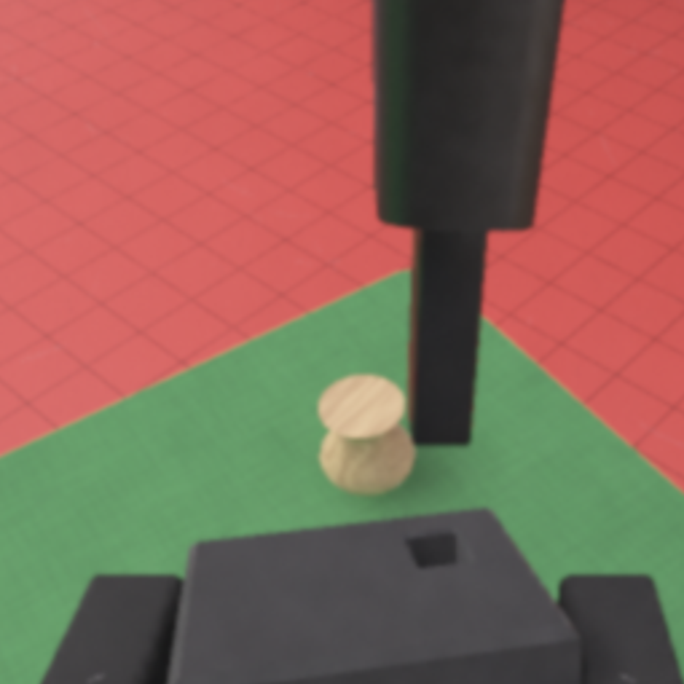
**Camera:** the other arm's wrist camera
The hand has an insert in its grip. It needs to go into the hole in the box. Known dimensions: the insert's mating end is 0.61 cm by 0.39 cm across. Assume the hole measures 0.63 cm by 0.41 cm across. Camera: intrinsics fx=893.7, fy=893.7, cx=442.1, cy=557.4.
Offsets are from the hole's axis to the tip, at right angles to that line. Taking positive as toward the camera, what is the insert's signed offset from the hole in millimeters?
+5.8 mm
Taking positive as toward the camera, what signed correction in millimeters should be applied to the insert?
-5.8 mm
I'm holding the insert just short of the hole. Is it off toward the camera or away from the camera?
It's off toward the camera.
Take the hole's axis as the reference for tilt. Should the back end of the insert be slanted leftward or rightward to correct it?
It should be slanted leftward.
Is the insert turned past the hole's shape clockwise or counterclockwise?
clockwise
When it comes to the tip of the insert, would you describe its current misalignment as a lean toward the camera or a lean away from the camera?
Away
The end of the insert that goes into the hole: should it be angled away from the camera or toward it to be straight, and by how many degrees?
Toward the camera, 10.5°
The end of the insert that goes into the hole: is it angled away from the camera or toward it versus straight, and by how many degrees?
Away from the camera, 10.5°
